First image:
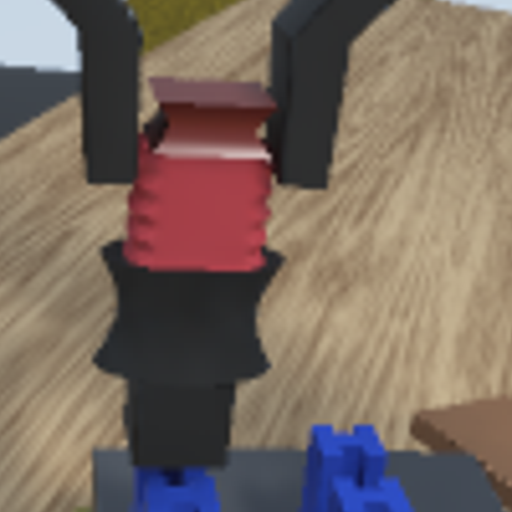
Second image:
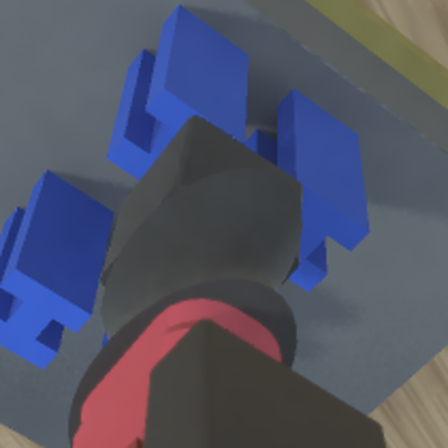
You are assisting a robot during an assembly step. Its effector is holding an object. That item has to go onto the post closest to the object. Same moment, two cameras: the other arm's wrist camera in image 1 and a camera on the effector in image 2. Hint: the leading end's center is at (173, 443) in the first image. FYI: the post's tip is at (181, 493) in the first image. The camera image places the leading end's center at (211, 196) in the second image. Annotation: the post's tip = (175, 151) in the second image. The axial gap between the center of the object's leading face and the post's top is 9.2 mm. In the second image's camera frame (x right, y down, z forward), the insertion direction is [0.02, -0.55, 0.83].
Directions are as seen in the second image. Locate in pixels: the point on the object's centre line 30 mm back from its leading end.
(191, 311)
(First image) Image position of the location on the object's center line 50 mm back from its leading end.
(195, 236)
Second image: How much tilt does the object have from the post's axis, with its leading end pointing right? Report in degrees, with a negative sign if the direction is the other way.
3
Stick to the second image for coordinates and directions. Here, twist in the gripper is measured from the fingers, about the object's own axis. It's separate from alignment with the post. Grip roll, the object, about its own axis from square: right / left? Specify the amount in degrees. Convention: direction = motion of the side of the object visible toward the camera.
left, 2 degrees
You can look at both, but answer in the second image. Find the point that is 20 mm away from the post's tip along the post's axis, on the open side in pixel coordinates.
(165, 218)
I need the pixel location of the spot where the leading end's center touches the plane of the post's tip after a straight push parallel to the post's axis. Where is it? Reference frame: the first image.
(171, 479)
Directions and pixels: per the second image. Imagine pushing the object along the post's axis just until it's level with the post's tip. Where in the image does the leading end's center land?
(214, 166)
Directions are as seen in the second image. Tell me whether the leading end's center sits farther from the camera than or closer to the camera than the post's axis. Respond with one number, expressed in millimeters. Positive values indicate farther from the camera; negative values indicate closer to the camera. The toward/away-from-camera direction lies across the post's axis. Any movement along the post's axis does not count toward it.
2
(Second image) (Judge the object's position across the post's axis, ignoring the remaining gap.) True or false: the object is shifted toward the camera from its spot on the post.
False
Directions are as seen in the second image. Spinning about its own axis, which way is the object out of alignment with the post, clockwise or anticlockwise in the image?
It's out anticlockwise.
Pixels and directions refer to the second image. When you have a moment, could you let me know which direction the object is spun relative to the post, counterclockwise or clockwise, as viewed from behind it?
Counterclockwise
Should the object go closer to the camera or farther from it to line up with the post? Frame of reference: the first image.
Closer
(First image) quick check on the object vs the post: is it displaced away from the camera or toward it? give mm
away from the camera, 6 mm
